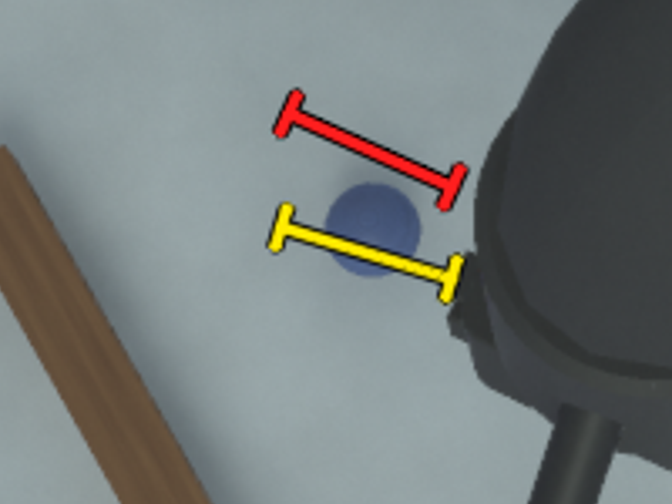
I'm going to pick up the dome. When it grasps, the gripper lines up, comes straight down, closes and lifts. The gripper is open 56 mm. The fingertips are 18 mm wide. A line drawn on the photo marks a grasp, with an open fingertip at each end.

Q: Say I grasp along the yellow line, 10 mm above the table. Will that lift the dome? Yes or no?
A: No
